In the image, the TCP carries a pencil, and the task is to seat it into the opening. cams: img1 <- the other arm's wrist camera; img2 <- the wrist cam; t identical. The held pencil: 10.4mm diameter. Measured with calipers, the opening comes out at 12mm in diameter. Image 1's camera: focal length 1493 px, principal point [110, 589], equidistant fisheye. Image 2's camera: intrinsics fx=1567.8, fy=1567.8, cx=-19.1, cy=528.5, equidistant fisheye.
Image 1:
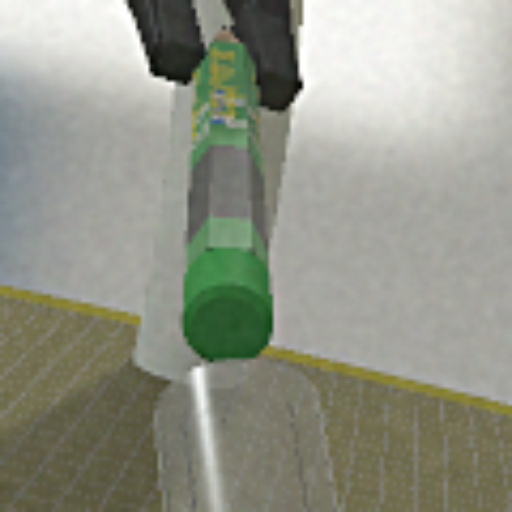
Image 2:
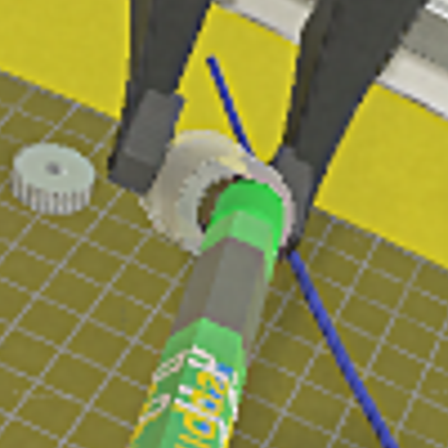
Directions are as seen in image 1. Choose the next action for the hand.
Swing the pencil's tail end 4° left and 22° toward the camera, pivoting on its leading end. Shift the pencil 0.0017 m away from the camera. Then slide it straight in.
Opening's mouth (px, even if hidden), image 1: [236, 411]
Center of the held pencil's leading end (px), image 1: [227, 329]
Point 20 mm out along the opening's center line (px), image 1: [216, 277]
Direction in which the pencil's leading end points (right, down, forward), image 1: [-0.07, 0.61, -0.79]
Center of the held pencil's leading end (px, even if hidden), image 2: [251, 210]
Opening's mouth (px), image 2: [235, 213]
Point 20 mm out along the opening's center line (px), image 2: [258, 229]
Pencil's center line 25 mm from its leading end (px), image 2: [230, 280]
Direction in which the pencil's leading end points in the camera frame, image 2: [0.26, -0.55, 0.79]
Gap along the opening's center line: 0.0104 m
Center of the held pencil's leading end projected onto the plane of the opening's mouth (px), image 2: [239, 203]
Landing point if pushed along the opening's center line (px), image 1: [238, 401]

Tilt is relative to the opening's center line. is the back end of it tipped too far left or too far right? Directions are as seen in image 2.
left

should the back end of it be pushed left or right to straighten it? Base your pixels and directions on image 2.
right
